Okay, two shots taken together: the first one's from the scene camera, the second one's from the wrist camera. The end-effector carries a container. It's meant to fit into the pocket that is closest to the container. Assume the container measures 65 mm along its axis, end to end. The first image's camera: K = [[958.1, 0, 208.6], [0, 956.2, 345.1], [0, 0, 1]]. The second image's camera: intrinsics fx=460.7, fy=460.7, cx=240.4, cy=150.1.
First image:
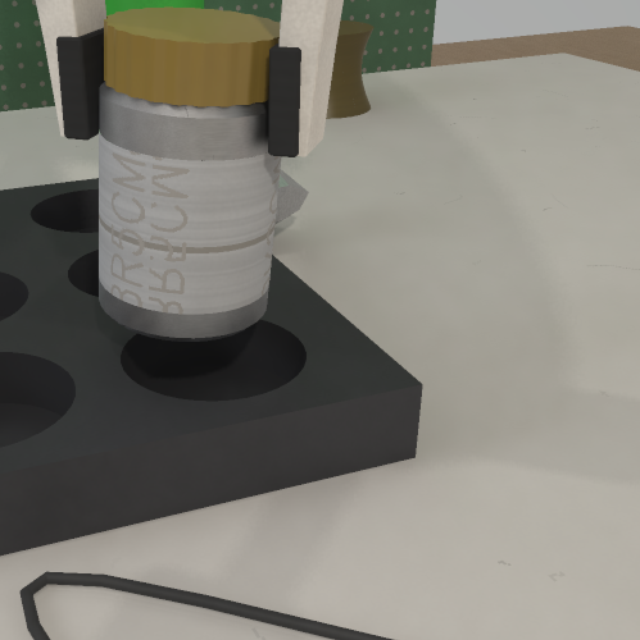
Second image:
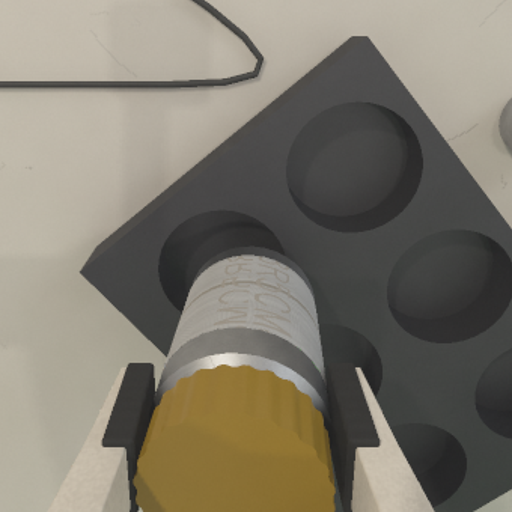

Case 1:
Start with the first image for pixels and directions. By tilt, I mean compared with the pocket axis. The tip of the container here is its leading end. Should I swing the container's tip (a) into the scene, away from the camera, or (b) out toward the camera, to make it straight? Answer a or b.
b

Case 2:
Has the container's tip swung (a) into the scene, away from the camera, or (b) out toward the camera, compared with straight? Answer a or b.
a

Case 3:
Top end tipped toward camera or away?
toward

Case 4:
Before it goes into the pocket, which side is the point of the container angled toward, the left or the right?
It's angled toward the left.

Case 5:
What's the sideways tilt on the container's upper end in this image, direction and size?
Right, 4°

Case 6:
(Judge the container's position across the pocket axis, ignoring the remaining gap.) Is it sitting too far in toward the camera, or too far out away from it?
Too far out away from it

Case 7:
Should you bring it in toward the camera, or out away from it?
In toward the camera

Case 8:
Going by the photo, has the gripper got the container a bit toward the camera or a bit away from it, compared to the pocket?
A bit away from the camera, 9.0 mm.

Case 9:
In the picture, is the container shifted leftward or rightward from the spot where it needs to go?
It's shifted leftward.
